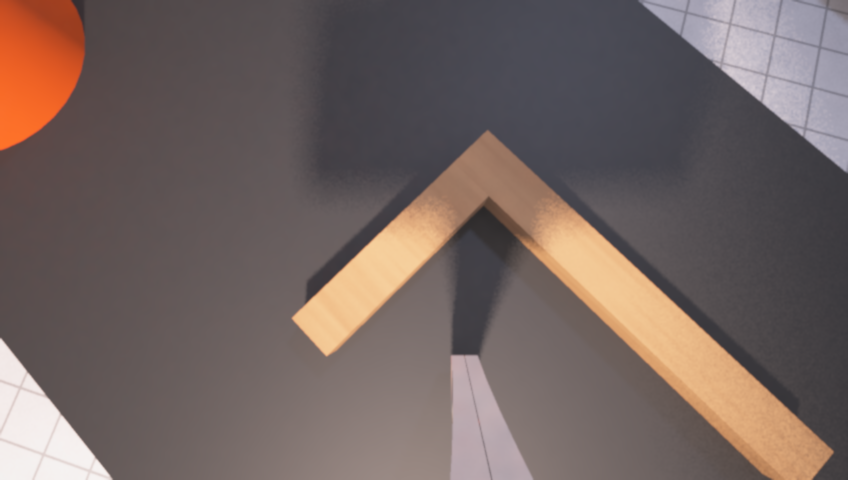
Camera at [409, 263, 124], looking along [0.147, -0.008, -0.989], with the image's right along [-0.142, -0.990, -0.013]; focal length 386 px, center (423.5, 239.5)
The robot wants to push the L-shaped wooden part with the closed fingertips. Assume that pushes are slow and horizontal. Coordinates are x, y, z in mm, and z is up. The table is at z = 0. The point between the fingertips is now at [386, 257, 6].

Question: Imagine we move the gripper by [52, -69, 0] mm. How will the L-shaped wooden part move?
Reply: It slides along with almost no turn.

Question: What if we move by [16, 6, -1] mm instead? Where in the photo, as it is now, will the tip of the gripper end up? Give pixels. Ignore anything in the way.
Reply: [436, 321]

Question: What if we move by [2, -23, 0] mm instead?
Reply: [541, 355]
